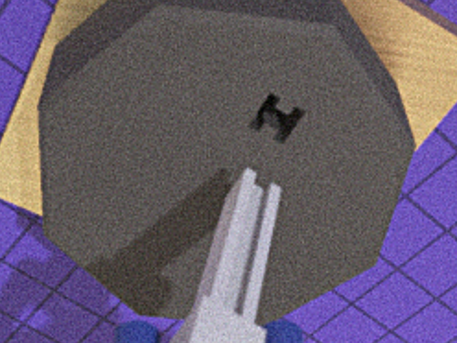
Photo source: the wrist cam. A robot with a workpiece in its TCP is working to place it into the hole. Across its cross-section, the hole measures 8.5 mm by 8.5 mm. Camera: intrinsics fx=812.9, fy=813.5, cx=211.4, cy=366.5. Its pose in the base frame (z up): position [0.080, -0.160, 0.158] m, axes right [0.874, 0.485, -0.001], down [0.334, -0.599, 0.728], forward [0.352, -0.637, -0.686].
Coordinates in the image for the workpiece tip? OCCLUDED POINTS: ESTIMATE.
x=253, y=192

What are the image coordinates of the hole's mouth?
x=276, y=119

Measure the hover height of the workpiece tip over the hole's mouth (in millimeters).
11.1

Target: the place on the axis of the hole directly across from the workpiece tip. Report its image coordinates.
x=279, y=149

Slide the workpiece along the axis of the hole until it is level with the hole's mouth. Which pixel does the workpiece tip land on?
x=251, y=161

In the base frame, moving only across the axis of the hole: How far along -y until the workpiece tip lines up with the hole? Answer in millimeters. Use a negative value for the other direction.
-10.8

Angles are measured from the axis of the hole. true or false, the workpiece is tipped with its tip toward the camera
false

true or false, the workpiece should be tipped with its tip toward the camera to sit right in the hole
true

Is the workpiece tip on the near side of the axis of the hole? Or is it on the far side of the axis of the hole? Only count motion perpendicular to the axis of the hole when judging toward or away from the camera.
far side

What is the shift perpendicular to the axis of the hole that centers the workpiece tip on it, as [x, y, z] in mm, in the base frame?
[-0.7, 10.8, 0.0]

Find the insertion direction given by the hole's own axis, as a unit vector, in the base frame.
[0.00, 0.00, -1.00]

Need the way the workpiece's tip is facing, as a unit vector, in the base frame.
[0.19, -0.01, -0.98]

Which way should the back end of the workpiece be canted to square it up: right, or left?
It should be canted right.

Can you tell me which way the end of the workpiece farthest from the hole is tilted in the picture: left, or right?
Left

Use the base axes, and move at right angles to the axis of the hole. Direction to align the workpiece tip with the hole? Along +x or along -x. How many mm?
0.7 mm -x

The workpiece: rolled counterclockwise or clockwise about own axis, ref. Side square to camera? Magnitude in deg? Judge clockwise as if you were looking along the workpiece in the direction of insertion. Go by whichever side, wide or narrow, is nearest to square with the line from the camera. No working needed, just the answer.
19° clockwise
